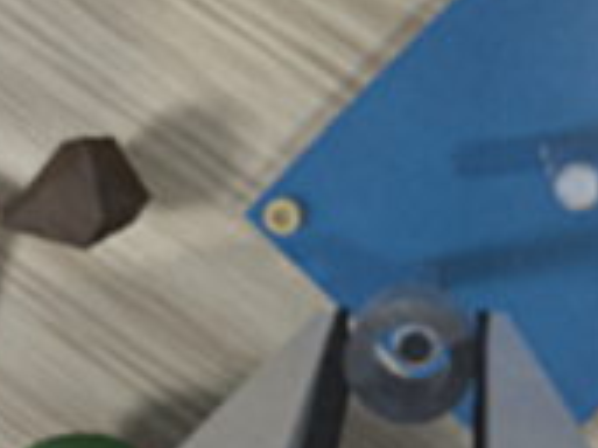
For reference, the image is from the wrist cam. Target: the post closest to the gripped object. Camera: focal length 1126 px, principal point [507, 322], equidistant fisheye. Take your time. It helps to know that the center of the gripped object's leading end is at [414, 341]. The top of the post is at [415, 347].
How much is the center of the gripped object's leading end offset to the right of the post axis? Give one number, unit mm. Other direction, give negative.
-0.4

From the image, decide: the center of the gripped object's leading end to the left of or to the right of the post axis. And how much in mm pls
Left, 0.4 mm

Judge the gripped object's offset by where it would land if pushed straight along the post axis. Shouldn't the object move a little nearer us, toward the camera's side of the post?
No

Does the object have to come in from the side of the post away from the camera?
No

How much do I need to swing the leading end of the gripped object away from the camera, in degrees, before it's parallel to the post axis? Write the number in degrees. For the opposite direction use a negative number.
0
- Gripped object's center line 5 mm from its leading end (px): [411, 352]
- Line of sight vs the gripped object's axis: 17°
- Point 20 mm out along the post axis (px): [405, 393]
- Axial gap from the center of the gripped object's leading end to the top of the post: 2.9 mm
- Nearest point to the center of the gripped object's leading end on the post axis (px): [414, 353]
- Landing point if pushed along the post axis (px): [415, 335]
